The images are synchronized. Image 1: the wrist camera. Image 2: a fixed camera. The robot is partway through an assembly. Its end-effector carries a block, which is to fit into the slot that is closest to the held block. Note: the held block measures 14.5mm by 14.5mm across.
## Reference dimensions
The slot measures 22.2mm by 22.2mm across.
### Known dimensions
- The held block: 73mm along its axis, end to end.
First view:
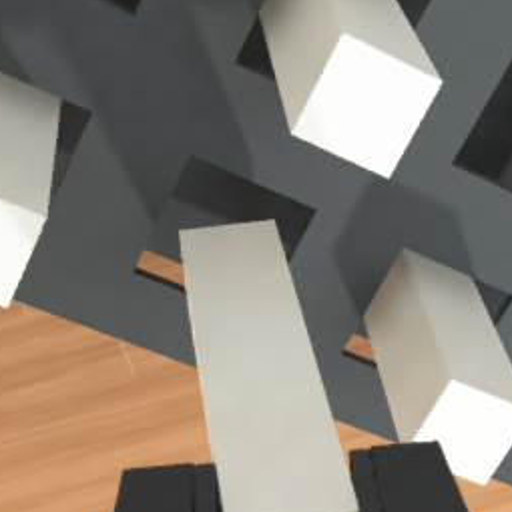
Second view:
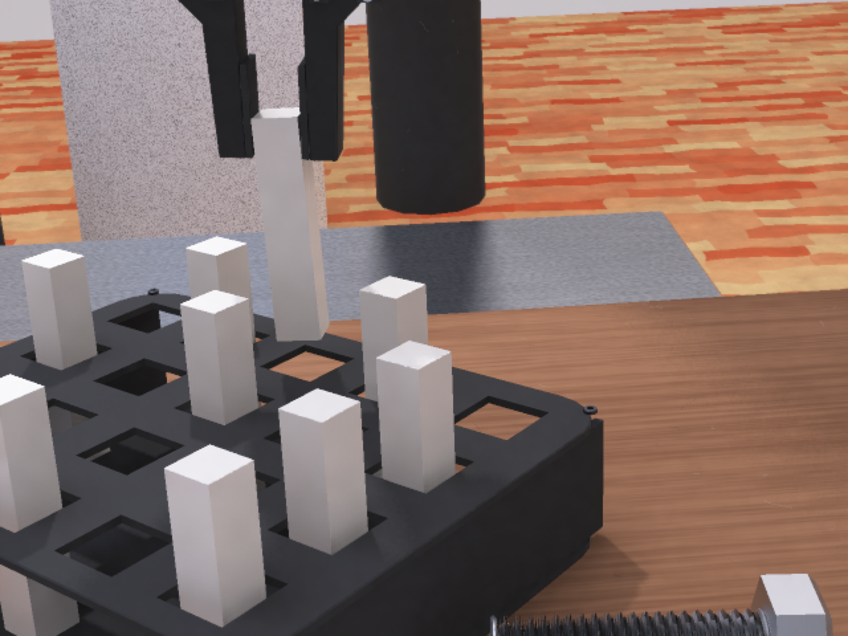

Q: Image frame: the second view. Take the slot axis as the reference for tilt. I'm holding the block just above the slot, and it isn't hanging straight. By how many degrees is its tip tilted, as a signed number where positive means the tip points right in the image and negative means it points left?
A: 2°
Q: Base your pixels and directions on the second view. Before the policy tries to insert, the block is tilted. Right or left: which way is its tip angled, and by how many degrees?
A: Right, 2 degrees
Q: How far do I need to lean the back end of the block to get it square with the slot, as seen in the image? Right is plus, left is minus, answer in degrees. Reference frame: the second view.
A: 2°
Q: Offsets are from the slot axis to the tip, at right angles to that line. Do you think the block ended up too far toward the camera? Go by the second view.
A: Yes
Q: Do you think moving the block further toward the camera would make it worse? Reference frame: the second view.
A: Yes
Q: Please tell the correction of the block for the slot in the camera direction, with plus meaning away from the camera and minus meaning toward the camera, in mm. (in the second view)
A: +0.6 mm
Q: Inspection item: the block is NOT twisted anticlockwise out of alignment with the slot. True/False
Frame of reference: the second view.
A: False
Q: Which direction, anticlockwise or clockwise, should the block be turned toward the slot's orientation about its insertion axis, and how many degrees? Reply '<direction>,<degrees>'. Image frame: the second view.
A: clockwise,31
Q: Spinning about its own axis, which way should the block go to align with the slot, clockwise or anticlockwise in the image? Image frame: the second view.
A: It should go clockwise.
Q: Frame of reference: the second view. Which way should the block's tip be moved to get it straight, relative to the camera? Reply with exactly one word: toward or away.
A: away
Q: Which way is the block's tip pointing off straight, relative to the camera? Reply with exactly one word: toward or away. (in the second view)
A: toward
